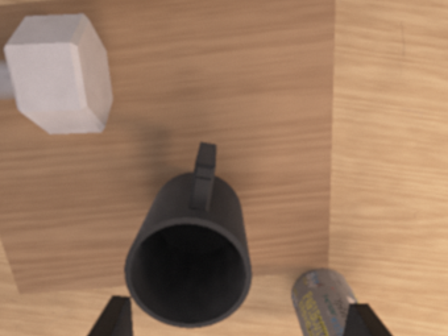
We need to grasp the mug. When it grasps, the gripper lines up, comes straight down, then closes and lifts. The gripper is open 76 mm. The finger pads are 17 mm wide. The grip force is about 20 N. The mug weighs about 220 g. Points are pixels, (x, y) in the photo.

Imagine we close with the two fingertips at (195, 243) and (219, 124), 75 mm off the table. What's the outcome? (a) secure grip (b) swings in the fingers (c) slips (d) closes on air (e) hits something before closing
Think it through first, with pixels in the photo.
Way in: clear.
The fingers overlap it by 23 mm from their tips.
Width at the pads: 32 mm
Once gripped, the pads press on it head-on.
Weight: about 220 g
Center of mass: (195, 229), 40 mm horizontally from the middle of where it's gripped
The pads can hold that.
Answer: a
